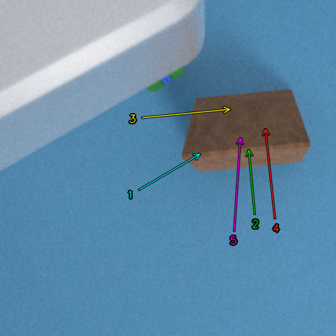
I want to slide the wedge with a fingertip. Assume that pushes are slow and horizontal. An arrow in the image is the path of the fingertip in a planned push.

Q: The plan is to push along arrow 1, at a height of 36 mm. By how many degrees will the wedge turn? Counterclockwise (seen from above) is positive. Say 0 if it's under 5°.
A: 0
